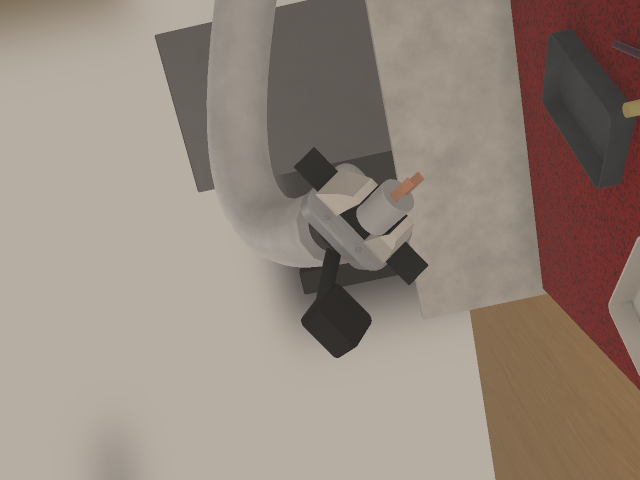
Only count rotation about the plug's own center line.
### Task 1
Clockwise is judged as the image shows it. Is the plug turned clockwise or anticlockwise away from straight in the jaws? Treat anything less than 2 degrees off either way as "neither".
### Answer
clockwise
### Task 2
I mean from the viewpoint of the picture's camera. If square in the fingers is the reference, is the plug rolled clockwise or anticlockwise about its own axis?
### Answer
clockwise
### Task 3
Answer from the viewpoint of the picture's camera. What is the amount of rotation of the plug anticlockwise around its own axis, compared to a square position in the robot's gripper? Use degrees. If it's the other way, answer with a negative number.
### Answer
-13
